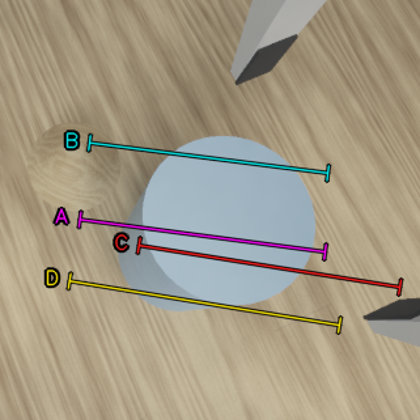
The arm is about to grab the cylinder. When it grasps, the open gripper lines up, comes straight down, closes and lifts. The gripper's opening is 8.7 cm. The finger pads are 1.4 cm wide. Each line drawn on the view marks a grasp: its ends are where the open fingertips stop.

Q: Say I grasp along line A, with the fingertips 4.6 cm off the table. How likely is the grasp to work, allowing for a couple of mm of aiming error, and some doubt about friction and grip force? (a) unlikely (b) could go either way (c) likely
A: c
